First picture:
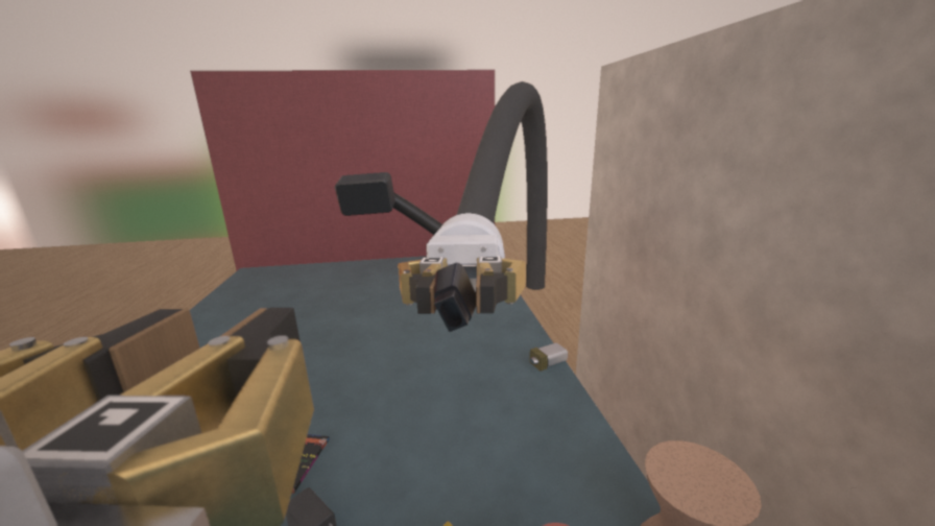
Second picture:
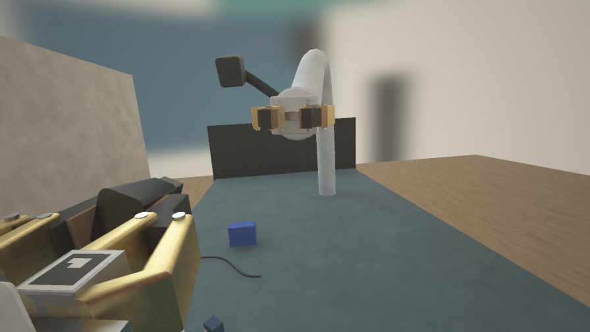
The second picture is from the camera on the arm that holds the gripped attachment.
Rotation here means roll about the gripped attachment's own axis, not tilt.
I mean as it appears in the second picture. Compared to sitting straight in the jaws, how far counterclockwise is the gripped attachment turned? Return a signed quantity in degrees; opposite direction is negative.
-23
